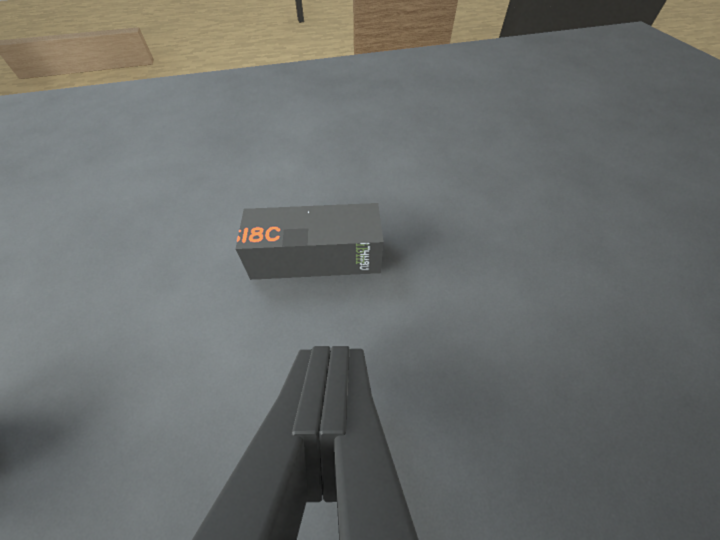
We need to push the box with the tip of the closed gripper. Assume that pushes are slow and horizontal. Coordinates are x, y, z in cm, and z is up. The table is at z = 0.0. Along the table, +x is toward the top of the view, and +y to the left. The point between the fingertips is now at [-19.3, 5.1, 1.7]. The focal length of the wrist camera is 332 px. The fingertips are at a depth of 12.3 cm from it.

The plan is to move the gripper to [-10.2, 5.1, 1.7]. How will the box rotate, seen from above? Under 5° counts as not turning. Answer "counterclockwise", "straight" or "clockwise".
counterclockwise

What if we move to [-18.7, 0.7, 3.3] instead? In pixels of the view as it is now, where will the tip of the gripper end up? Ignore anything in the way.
[458, 339]

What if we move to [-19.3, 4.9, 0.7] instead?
[340, 382]

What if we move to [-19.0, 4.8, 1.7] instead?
[340, 364]

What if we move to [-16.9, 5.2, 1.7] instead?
[332, 313]
